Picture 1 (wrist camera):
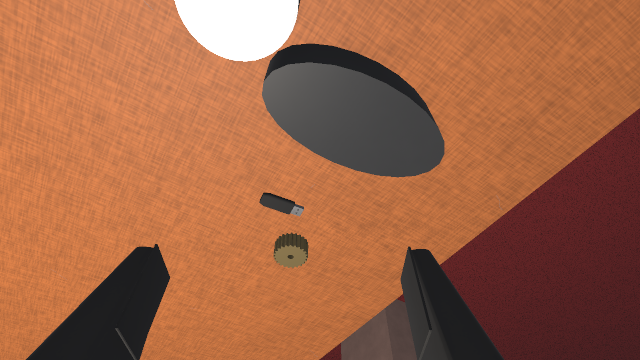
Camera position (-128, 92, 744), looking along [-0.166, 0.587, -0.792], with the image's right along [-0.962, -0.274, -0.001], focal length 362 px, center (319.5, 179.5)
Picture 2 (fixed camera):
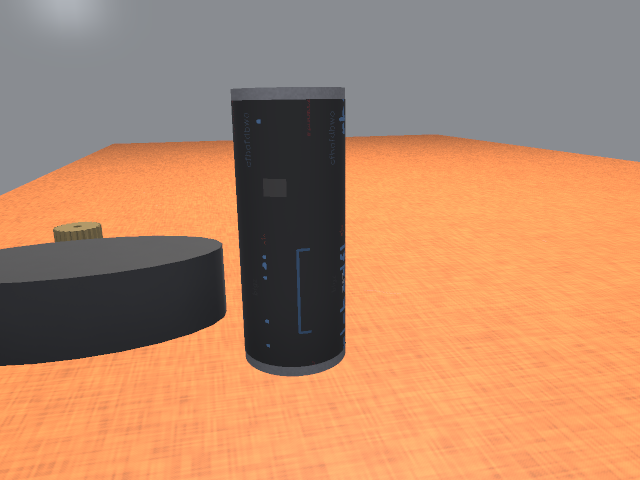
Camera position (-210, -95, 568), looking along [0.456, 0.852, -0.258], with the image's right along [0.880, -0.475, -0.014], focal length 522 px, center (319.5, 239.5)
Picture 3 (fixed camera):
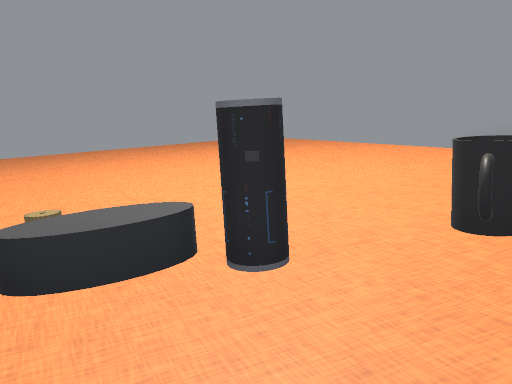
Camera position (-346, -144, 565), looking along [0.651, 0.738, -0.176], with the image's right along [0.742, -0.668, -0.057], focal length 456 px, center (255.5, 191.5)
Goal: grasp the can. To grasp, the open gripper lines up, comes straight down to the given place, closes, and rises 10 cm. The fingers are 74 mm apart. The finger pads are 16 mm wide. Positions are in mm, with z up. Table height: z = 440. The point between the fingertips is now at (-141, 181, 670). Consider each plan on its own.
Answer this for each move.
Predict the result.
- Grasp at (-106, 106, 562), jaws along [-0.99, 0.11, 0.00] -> It slips out as the fingers close.
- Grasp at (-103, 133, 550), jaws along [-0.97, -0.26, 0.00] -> It's held firmly, and lifts cleanly.
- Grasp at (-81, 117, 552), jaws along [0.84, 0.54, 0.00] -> It slips out as the fingers close.
